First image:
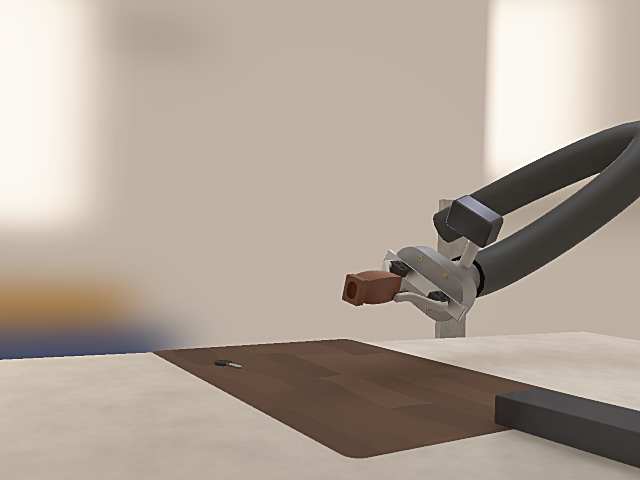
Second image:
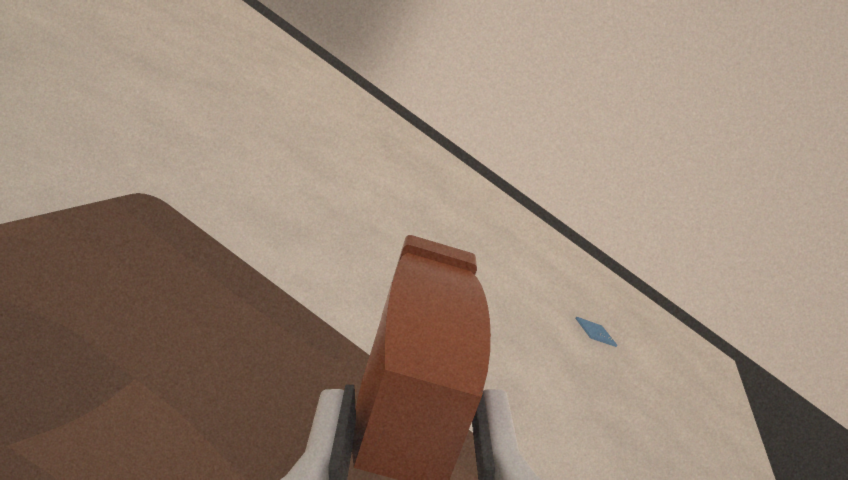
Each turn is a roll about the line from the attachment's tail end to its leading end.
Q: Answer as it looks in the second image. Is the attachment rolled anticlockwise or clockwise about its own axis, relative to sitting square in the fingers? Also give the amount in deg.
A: 17° clockwise
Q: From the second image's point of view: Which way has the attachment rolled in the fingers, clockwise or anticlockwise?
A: clockwise
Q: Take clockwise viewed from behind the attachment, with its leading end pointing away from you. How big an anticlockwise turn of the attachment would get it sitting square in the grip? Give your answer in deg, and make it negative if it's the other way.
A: 17
